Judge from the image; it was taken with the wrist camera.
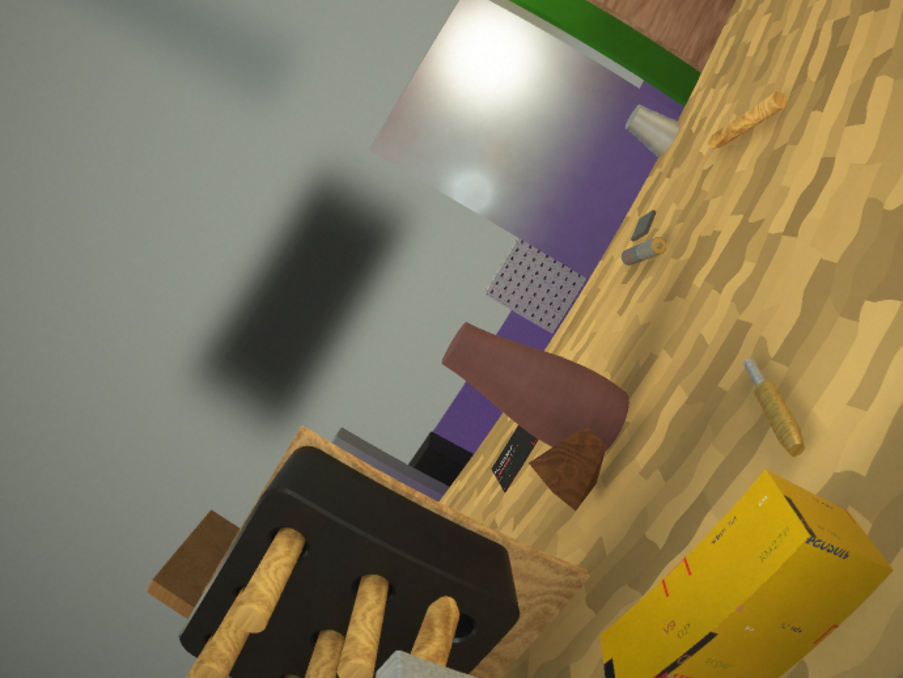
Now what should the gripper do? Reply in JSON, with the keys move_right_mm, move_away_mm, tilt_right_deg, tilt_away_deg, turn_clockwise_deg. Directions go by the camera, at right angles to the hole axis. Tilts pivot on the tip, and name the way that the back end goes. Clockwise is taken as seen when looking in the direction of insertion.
{"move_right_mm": 2.8, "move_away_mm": 20.0, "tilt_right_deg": 9, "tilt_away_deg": 5, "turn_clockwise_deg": 0}
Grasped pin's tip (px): (446, 603)
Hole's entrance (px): (456, 627)
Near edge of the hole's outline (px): (456, 615)
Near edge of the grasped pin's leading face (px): (446, 596)
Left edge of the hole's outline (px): (437, 628)
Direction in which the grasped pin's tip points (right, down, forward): [0.19, 0.13, 0.97]
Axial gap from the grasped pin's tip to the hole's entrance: 12.0 mm
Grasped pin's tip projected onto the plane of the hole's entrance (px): (446, 581)
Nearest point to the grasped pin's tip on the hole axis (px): (456, 651)
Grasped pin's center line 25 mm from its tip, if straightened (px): (446, 660)
